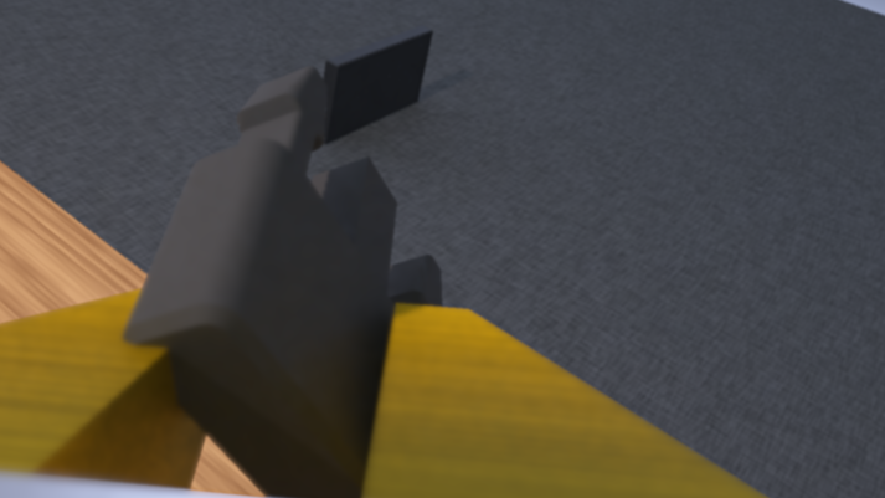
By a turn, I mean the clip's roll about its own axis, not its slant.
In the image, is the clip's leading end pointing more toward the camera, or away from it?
Away

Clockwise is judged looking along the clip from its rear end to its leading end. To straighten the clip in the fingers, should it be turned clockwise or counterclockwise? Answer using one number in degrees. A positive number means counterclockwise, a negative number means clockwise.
-29
